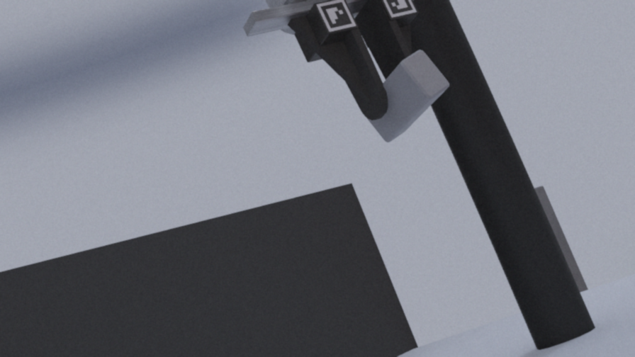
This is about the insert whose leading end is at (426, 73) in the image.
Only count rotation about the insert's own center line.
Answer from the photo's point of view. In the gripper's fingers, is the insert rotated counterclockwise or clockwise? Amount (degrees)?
Counterclockwise, 15.0°
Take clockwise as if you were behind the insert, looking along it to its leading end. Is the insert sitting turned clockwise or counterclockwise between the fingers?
Clockwise
